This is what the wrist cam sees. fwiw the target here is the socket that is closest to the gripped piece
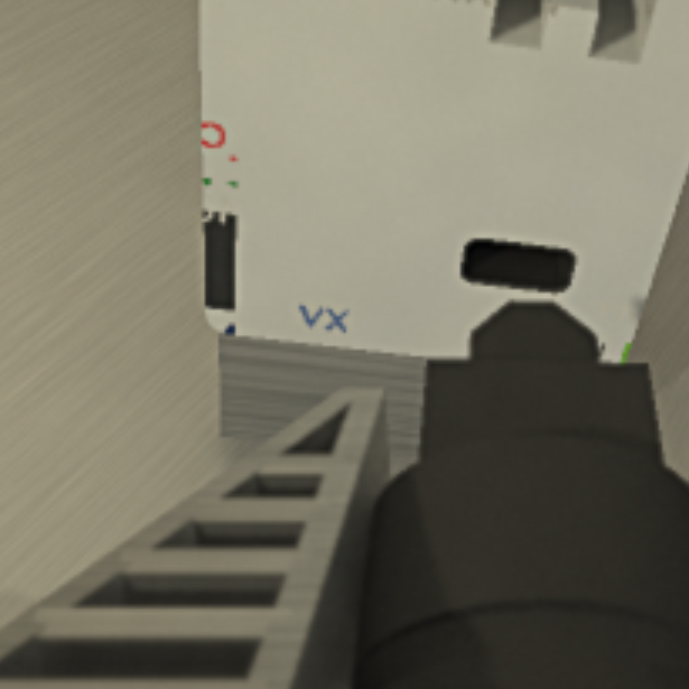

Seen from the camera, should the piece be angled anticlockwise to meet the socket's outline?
No

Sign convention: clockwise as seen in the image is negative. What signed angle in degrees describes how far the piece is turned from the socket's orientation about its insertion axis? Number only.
7

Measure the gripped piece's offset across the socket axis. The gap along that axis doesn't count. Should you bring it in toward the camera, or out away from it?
Out away from it

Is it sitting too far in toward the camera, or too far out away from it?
Too far in toward the camera

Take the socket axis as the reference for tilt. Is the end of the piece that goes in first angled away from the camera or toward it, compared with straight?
away

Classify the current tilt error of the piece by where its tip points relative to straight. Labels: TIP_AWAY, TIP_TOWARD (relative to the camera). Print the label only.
TIP_AWAY

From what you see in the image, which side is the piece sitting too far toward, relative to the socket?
The right
